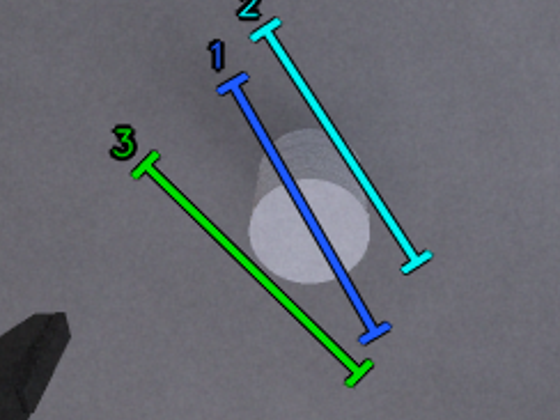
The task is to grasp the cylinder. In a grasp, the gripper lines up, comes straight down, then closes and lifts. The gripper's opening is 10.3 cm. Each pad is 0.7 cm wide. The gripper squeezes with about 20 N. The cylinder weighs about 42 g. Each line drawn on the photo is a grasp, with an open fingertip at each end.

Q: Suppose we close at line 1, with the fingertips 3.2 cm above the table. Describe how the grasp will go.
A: It's held firmly, and lifts cleanly.
